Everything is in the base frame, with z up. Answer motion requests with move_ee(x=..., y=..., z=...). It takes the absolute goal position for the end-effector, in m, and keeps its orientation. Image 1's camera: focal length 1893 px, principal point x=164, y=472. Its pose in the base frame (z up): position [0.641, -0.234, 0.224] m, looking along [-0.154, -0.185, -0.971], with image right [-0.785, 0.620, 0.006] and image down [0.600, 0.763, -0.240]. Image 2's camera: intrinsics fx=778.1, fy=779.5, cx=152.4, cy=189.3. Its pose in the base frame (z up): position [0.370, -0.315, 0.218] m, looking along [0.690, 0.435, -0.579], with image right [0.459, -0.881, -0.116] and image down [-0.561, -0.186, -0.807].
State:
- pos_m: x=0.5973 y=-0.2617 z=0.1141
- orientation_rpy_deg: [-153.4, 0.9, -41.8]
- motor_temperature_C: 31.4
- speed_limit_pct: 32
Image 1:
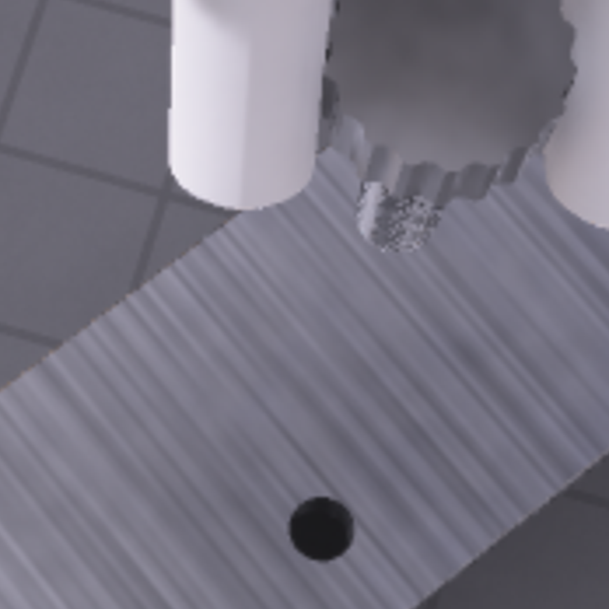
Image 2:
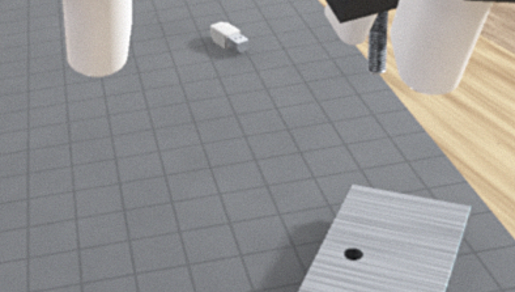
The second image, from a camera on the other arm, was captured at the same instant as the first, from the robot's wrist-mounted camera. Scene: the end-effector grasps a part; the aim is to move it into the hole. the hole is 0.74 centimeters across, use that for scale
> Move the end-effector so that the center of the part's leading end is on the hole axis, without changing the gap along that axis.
move_ee(x=0.5995, y=-0.2563, z=0.1141)

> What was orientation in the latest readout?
[-153.4, 0.9, -41.8]
